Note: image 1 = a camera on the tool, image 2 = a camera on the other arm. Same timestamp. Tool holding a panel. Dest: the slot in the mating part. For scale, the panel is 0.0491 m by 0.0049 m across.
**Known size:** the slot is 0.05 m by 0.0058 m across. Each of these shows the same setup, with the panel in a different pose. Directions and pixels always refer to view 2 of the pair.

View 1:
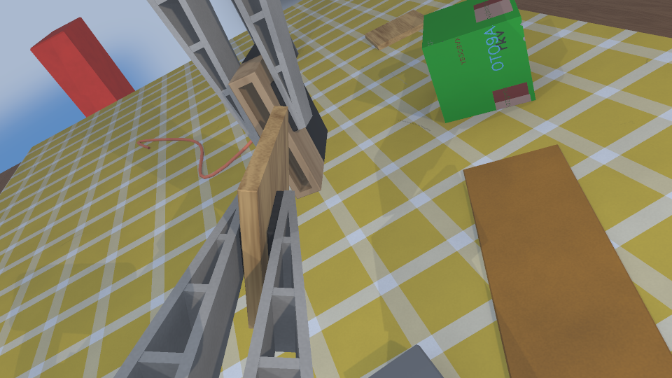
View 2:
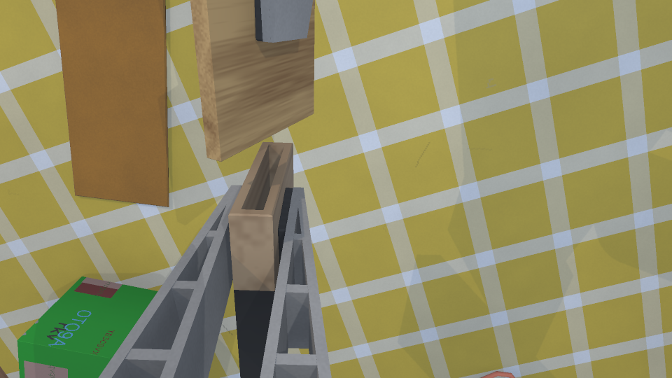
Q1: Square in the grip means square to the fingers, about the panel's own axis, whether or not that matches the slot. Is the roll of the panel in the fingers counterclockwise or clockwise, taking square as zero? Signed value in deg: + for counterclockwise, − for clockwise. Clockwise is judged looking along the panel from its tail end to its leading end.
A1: 0
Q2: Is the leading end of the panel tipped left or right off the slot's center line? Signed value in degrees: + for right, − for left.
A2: 0
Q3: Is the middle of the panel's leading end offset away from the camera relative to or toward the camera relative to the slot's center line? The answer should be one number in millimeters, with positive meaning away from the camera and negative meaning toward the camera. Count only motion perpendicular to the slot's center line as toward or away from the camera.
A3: +6
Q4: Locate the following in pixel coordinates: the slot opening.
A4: [266, 171]

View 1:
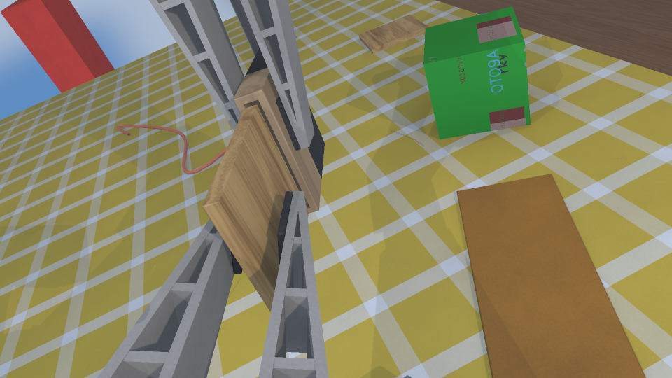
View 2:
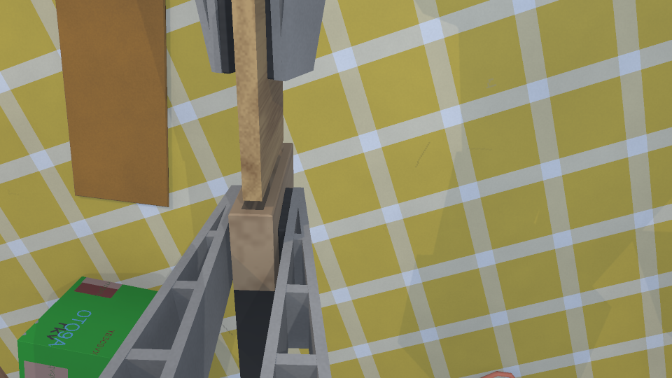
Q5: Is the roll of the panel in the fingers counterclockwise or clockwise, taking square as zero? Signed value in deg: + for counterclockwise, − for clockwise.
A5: +22
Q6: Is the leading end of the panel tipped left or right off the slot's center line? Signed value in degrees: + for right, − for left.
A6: 0
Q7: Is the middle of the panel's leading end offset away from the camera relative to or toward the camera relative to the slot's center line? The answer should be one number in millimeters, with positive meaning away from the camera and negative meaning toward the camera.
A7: 0
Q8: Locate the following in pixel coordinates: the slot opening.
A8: [266, 171]

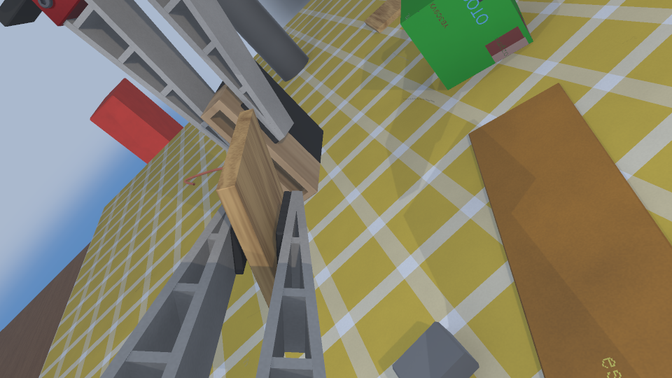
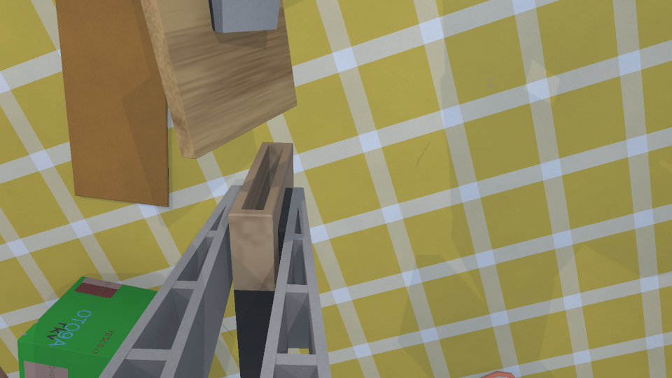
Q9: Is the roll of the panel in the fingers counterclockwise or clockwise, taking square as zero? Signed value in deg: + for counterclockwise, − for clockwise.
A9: +17
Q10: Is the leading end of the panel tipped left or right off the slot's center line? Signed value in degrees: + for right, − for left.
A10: +8
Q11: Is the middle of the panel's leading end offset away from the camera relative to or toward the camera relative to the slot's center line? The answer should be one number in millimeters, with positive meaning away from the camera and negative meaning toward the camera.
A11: +2
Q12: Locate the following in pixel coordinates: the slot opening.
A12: [266, 171]

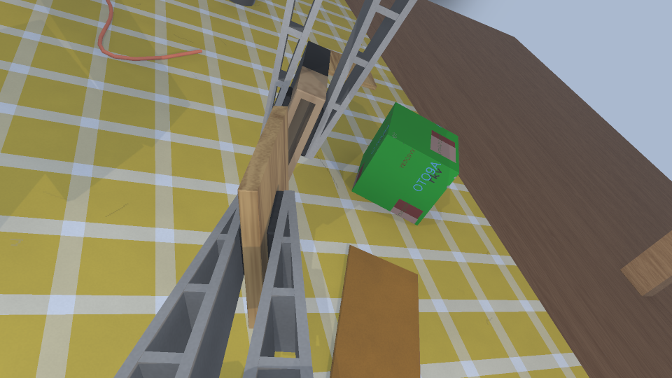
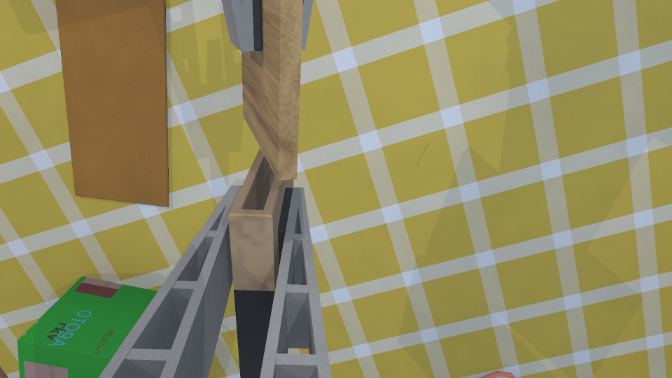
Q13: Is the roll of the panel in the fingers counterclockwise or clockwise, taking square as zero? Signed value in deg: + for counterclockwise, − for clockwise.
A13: 0
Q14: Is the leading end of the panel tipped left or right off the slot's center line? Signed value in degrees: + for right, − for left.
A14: -2
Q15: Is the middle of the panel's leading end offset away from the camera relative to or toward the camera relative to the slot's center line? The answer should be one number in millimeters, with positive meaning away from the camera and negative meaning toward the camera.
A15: 0
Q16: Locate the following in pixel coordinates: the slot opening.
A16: [266, 171]

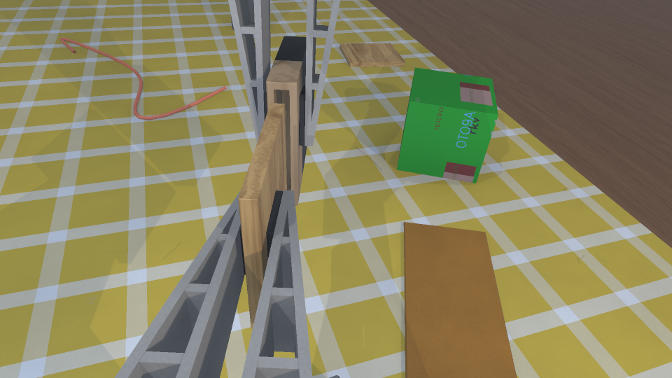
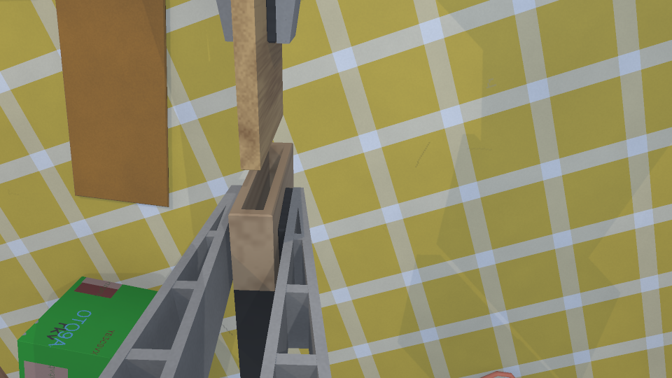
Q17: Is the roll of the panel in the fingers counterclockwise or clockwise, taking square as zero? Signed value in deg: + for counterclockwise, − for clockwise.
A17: 0
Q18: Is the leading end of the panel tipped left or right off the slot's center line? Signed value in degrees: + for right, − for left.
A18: 0
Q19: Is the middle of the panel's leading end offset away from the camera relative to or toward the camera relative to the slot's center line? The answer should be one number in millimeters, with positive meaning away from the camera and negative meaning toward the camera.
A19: 0
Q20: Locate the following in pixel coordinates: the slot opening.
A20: [266, 171]

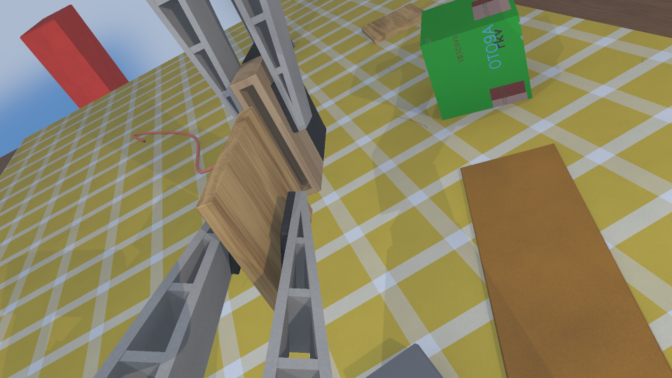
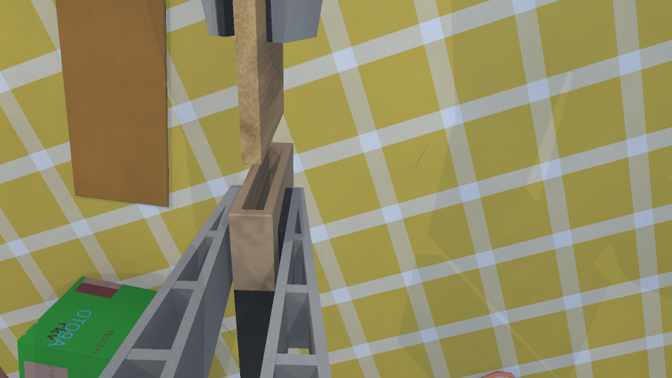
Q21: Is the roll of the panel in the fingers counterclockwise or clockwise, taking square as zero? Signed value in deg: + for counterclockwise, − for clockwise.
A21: +26
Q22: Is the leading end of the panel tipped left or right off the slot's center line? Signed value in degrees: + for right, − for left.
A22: 0
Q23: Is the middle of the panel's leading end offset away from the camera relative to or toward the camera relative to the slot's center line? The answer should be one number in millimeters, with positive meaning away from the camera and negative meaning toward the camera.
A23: +3
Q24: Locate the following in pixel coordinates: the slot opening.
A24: [266, 171]
